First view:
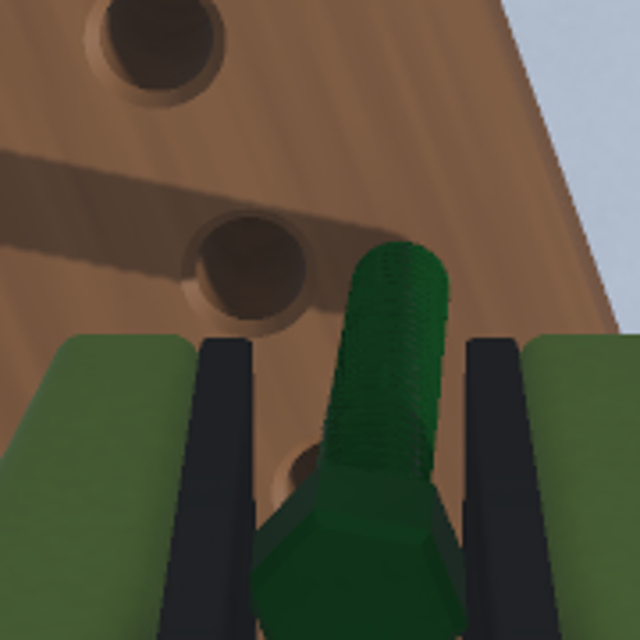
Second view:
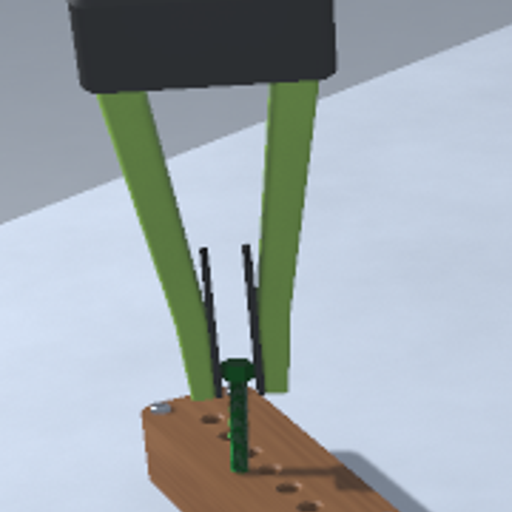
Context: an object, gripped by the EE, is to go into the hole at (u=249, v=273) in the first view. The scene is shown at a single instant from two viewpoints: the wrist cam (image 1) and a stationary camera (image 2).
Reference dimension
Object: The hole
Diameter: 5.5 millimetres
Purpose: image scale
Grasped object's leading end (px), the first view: (400, 284)
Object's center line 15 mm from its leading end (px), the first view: (379, 432)
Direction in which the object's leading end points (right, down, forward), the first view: [0.08, -0.37, 0.92]
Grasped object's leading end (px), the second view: (240, 470)
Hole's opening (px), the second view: (269, 469)
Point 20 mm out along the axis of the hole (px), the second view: (262, 398)
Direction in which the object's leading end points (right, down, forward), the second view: [-0.06, 0.91, 0.41]
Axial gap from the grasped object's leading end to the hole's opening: 0.4 mm
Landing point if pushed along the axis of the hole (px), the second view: (240, 471)
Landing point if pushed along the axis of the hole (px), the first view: (400, 281)
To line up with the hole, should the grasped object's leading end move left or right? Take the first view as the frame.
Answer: Left
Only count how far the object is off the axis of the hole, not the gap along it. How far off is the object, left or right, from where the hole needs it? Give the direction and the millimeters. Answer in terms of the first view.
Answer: 7.4 mm right
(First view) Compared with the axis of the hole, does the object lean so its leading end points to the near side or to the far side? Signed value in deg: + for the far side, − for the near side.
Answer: -4
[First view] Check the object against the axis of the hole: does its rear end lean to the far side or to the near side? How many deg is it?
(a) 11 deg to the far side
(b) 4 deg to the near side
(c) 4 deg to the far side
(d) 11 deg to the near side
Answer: c
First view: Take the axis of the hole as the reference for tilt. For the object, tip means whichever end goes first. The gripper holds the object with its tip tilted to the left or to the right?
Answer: The tip is tilted to the right.
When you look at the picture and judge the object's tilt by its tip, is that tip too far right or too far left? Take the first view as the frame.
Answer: The tip is too far right.
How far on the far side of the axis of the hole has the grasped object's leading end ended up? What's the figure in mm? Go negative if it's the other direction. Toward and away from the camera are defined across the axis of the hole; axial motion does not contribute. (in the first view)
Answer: 0.1
